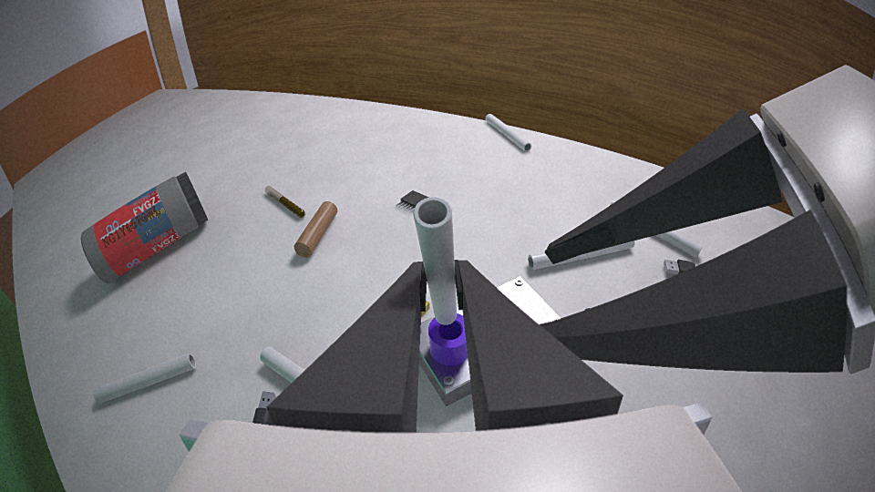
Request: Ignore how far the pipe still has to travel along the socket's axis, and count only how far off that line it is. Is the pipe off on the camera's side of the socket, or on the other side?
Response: the other side

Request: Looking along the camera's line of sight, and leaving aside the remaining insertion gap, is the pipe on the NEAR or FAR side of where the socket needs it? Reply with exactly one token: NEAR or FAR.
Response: FAR

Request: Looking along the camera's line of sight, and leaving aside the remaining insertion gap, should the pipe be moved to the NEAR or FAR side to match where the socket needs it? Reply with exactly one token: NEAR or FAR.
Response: NEAR

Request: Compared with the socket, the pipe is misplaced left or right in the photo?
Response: Left

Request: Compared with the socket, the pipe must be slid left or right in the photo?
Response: Right

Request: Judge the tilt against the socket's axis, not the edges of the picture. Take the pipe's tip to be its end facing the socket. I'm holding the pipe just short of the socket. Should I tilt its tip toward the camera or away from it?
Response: Toward the camera.

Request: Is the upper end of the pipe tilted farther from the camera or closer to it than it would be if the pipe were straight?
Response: closer

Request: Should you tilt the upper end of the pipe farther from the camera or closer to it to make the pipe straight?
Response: farther
